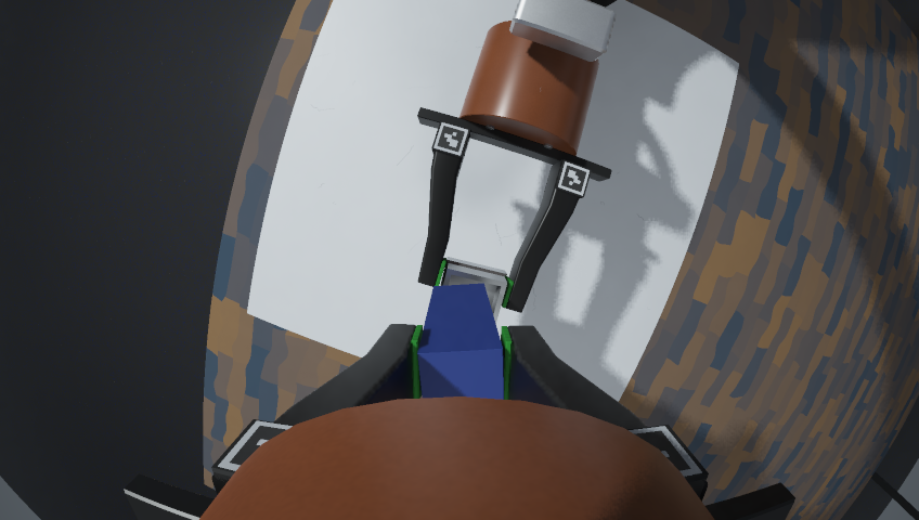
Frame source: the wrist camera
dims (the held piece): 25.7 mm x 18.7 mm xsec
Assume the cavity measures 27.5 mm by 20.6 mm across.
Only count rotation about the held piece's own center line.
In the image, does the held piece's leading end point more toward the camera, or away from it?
away
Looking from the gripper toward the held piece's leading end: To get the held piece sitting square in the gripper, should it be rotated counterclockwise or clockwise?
clockwise
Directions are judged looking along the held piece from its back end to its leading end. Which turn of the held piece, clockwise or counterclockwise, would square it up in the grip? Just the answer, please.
clockwise
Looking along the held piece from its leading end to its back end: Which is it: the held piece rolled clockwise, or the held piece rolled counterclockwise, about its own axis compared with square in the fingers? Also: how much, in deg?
clockwise, 4°
